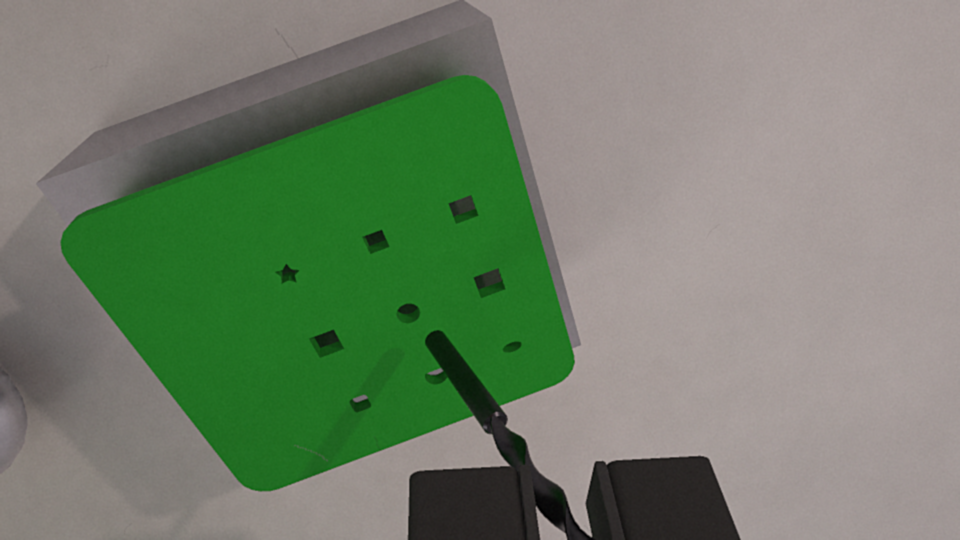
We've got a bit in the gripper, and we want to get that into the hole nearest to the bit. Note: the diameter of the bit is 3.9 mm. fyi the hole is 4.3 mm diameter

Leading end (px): (434, 338)
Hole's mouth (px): (408, 313)
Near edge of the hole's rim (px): (406, 303)
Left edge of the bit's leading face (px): (424, 342)
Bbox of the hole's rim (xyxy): [396, 303, 420, 323]
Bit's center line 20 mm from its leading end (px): (483, 406)
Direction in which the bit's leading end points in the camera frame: [-0.42, -0.39, 0.82]
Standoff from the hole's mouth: 7.5 mm
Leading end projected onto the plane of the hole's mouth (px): (429, 314)
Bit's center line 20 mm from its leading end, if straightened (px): (453, 419)
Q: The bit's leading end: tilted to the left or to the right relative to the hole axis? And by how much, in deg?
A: 14° left
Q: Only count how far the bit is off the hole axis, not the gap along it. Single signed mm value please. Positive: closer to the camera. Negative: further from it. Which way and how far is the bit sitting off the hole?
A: -1.2
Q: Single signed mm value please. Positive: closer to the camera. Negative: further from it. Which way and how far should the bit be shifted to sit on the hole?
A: 1.2
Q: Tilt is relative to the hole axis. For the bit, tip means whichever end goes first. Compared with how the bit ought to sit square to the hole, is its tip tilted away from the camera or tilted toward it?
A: Away from the camera
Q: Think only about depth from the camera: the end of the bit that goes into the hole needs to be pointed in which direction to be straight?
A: Toward the camera
